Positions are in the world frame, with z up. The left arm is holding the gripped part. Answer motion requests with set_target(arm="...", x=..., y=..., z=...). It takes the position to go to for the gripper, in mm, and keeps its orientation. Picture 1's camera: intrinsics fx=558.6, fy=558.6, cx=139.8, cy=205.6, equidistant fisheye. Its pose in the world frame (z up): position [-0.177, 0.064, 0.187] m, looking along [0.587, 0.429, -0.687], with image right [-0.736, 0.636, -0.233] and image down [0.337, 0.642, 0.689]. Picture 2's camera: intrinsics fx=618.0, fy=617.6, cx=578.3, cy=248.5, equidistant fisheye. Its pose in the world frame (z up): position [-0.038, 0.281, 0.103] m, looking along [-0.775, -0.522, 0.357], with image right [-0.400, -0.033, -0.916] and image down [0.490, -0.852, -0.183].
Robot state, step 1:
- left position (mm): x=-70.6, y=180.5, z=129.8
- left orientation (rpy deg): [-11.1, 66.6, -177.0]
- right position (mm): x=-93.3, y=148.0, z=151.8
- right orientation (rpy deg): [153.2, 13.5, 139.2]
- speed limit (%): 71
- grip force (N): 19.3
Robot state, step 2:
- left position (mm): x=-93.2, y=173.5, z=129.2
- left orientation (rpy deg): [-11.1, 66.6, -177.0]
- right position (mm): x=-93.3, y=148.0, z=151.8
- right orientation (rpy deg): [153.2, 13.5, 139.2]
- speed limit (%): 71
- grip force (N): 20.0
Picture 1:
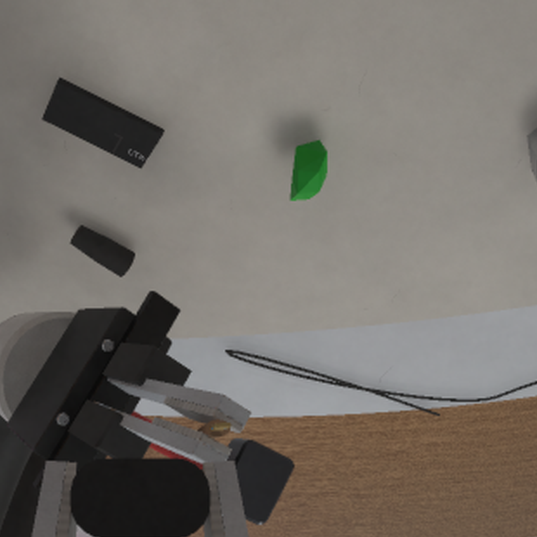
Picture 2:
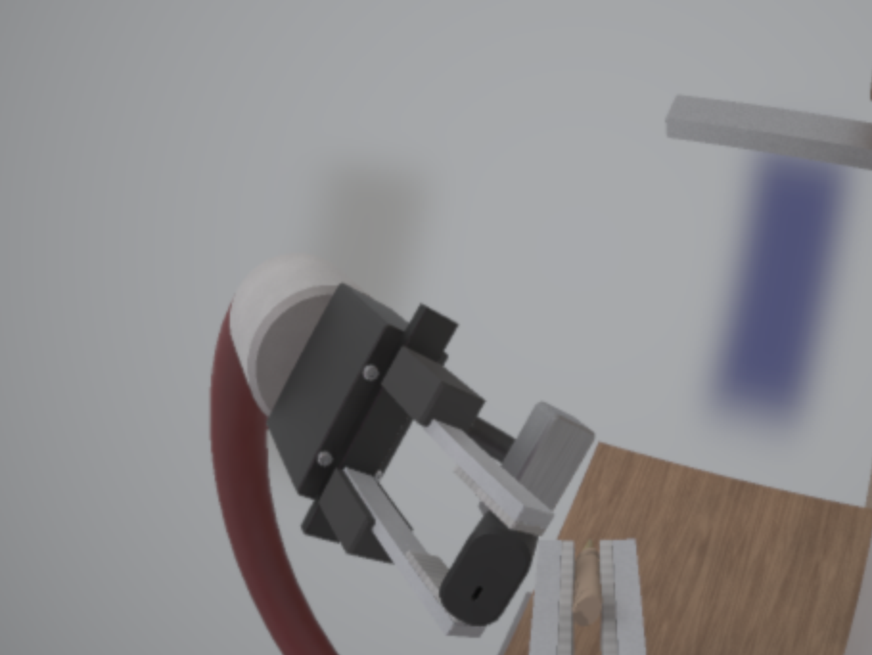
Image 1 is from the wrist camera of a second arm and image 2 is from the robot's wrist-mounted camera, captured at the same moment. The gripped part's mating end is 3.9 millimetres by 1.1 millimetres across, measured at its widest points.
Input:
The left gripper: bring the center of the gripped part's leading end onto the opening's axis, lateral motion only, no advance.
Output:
set_target(arm="left", x=-75.5, y=164.6, z=148.8)
